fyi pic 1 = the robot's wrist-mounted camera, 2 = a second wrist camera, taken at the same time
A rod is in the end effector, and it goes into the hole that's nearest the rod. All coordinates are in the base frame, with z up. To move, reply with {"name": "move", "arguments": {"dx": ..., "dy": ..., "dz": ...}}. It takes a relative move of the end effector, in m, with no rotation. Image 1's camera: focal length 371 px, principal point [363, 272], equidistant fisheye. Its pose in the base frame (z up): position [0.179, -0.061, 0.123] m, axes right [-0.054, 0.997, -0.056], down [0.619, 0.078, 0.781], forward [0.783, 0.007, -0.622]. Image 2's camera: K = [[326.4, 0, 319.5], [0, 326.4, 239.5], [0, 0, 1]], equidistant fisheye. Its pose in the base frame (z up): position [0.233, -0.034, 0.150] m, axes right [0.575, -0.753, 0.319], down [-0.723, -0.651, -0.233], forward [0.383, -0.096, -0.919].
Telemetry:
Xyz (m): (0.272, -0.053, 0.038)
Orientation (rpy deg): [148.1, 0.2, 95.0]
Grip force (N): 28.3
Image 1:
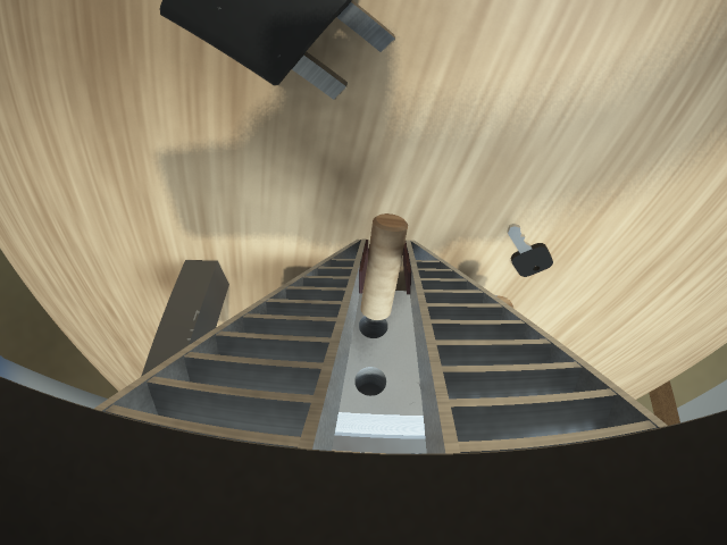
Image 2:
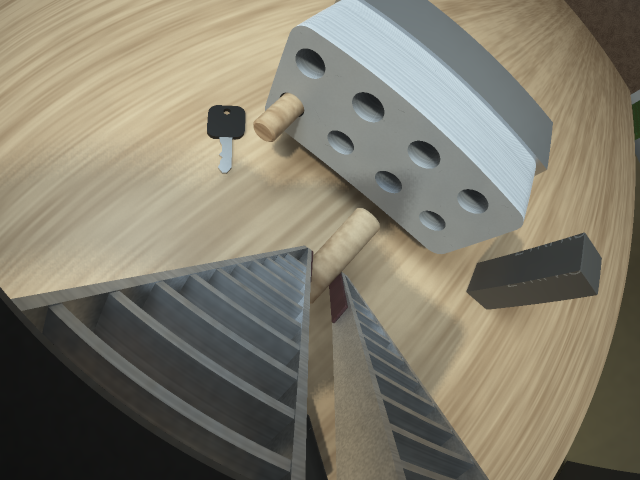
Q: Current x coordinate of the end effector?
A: 0.272 m
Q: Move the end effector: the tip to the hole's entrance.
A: {"name": "move", "arguments": {"dx": 0.024, "dy": 0.001, "dz": -0.008}}
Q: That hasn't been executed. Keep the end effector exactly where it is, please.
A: {"name": "move", "arguments": {"dx": 0.000, "dy": 0.000, "dz": 0.000}}
